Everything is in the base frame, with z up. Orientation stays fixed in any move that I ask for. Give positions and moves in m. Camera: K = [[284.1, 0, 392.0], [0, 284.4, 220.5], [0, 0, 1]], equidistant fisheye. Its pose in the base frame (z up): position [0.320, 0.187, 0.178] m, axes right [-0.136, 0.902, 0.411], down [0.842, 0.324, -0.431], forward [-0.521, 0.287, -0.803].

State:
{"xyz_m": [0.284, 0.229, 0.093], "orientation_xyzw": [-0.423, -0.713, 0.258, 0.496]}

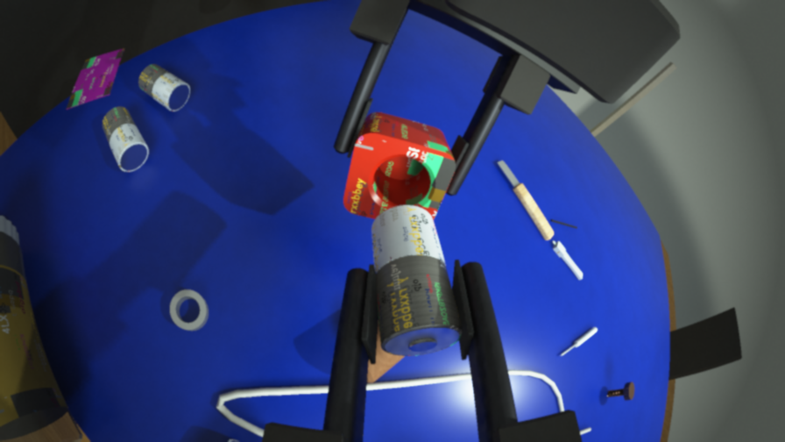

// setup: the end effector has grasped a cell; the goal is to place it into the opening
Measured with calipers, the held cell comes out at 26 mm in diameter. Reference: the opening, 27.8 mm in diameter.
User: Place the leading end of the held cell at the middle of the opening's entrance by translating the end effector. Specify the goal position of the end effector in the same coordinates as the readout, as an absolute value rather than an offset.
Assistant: [0.260, 0.227, 0.090]
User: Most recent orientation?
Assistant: [-0.423, -0.713, 0.258, 0.496]
